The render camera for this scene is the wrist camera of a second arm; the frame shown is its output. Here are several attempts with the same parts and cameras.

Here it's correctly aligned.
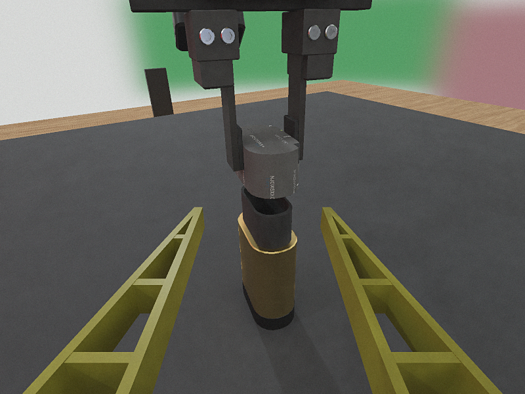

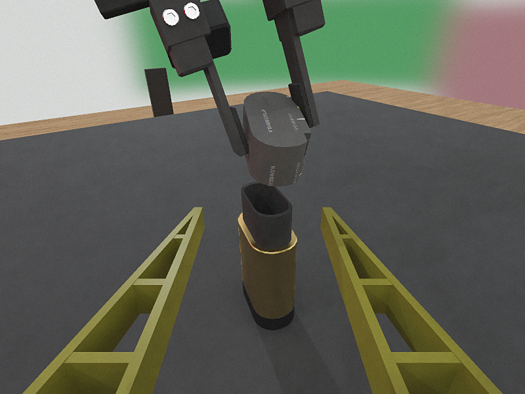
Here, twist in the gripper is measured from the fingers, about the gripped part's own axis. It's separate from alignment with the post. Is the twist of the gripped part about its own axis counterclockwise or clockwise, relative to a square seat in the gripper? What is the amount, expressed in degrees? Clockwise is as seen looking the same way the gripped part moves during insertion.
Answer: 15° clockwise
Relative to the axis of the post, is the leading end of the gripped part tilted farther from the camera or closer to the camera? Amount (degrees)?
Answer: 16° farther
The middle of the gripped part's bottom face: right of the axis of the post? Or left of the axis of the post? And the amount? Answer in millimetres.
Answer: 3.3 mm right
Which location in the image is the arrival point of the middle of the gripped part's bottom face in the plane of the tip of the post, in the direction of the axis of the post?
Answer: (271, 198)
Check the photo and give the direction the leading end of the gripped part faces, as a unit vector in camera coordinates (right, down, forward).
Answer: [-0.08, 0.69, 0.72]
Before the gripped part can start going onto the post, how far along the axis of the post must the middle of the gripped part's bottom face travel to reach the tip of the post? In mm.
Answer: 26.1 mm

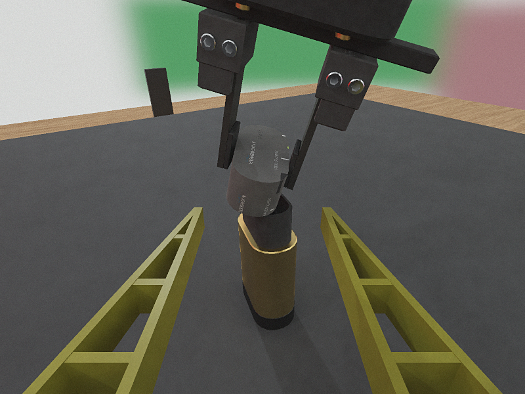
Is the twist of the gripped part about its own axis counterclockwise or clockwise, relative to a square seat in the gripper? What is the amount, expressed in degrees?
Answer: 9° counterclockwise
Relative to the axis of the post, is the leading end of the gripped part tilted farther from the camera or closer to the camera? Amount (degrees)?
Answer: 15° farther
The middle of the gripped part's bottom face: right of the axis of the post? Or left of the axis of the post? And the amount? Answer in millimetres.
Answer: 6.1 mm left
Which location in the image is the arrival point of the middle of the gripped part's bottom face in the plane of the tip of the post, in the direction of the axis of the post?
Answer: (254, 199)
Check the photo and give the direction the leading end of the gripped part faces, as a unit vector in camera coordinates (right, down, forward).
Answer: [-0.20, 0.70, 0.68]
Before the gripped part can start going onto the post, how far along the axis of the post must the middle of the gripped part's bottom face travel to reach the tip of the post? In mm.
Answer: 9.6 mm

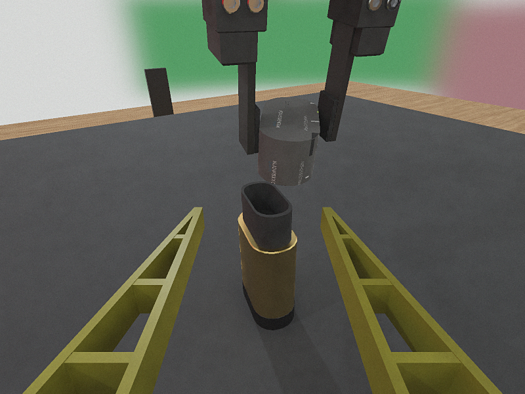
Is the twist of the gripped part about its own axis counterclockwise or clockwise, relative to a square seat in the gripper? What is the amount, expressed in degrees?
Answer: 26° clockwise
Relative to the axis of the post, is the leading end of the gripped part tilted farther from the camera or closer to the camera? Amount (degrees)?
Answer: 10° farther
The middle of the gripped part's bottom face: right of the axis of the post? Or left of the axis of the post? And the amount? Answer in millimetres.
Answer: 11.2 mm right
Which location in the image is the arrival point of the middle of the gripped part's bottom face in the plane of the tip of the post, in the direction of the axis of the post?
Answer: (285, 200)
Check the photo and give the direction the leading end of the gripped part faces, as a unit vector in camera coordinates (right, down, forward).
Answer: [-0.04, 0.77, 0.64]
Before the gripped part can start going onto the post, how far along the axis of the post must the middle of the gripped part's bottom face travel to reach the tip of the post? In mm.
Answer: 25.1 mm

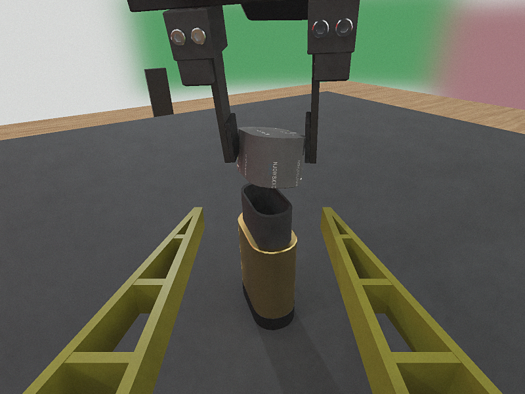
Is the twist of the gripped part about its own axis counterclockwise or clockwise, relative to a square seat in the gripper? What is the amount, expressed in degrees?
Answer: 27° counterclockwise
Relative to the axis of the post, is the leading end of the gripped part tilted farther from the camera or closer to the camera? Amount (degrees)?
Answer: 11° closer
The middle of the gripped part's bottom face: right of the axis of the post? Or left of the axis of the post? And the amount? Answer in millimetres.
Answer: 1.4 mm right
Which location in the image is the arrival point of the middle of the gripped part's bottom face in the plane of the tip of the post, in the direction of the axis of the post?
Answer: (267, 200)
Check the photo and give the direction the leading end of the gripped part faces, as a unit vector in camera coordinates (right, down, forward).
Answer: [-0.05, 0.95, 0.32]
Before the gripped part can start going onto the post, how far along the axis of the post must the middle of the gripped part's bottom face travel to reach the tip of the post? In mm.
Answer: 15.6 mm

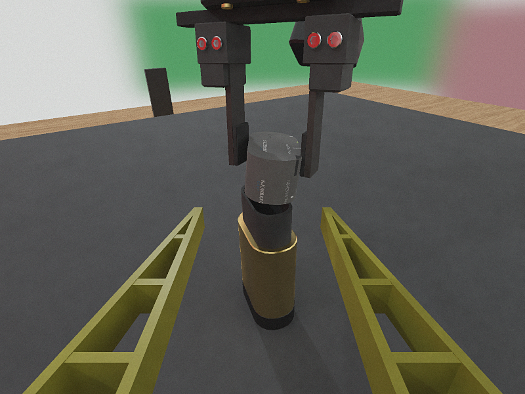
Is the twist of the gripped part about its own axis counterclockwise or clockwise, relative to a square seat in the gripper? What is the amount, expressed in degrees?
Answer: 27° counterclockwise
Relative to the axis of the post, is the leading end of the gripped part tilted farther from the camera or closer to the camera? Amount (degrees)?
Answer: 2° closer
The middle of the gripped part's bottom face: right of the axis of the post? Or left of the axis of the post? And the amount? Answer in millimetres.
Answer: 2.6 mm right
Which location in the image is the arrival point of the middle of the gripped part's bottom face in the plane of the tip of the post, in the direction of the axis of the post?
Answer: (269, 197)
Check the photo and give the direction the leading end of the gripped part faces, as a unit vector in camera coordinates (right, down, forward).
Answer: [-0.09, 0.88, 0.46]
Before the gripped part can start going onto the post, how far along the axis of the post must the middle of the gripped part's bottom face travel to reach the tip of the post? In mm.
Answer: 8.6 mm

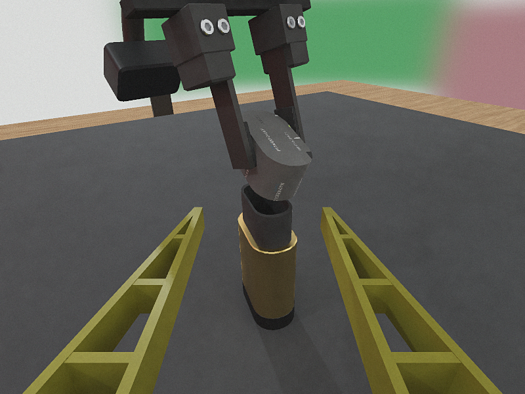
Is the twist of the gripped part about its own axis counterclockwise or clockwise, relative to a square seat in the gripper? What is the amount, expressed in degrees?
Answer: 19° clockwise
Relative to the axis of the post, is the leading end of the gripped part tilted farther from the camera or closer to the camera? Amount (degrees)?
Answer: 14° farther
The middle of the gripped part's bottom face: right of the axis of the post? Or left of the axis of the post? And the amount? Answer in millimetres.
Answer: 0.7 mm left
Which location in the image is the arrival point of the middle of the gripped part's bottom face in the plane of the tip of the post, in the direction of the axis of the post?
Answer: (263, 195)
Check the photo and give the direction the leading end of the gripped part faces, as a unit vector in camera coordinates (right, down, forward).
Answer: [-0.26, 0.70, 0.66]
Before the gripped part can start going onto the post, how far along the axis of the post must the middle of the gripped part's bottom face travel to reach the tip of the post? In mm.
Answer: 15.8 mm

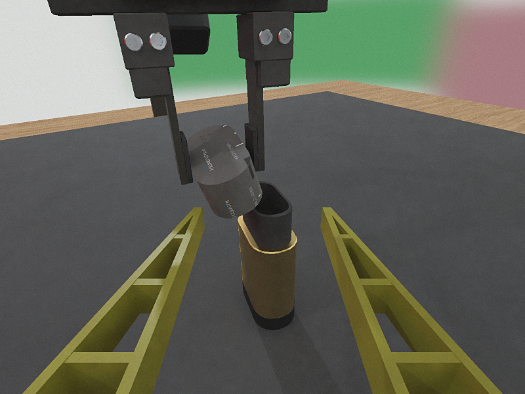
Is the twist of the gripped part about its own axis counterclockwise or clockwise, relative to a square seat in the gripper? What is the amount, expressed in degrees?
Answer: 2° counterclockwise
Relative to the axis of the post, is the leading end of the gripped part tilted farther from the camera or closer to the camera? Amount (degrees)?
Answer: 16° farther
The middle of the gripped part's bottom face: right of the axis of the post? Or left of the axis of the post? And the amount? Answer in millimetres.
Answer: 19.0 mm left
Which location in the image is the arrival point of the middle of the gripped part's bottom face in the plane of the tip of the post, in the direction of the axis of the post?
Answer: (231, 205)
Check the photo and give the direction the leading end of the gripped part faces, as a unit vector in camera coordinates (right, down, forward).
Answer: [0.23, 0.67, 0.70]
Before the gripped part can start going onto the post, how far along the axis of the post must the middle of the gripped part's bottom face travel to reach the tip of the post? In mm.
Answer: 12.1 mm
